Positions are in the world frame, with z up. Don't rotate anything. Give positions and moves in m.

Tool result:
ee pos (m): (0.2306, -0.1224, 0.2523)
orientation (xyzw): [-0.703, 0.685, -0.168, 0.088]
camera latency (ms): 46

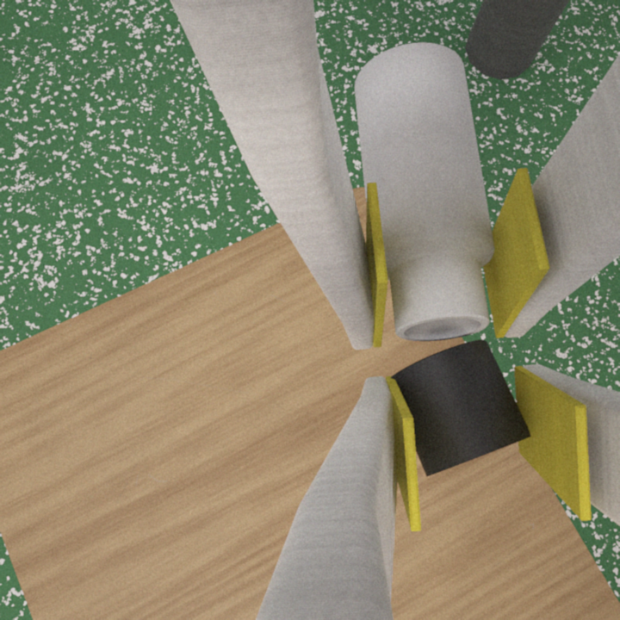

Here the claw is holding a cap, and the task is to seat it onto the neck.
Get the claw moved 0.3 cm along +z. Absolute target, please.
(0.2306, -0.1224, 0.2553)
